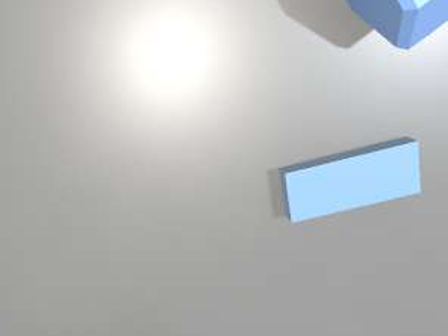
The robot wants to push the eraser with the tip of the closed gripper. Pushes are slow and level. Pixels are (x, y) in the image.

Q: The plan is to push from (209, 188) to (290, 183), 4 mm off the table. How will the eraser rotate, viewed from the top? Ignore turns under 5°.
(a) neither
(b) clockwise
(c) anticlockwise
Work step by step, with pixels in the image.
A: In the image, it goes mostly right.
The center of mass is at (348, 180).
The push's line passes through the center of mass.
Pushing right, through the center of mass, slides it with almost no turn.
Answer: a
